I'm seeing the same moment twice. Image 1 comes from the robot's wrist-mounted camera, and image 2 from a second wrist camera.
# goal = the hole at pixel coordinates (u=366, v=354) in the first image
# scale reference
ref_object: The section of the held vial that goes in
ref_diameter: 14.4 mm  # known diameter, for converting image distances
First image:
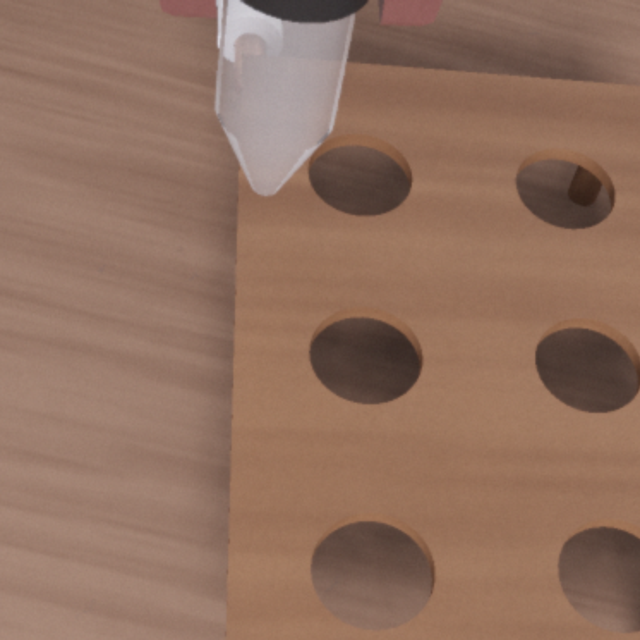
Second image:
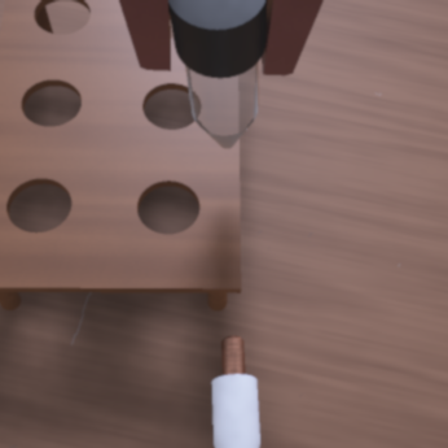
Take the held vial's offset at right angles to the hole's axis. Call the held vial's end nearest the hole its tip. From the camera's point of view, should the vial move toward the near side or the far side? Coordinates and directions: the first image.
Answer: Toward the near side.
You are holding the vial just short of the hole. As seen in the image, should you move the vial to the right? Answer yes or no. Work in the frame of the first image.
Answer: Yes
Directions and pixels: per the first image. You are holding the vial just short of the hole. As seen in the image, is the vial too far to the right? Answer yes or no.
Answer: No
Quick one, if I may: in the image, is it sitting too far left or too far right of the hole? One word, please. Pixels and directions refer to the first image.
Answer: left
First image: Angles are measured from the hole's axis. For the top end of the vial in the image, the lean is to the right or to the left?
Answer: right
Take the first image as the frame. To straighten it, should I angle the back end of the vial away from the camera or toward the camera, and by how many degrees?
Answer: Toward the camera, 4 degrees
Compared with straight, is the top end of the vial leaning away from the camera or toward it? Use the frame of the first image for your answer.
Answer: Away
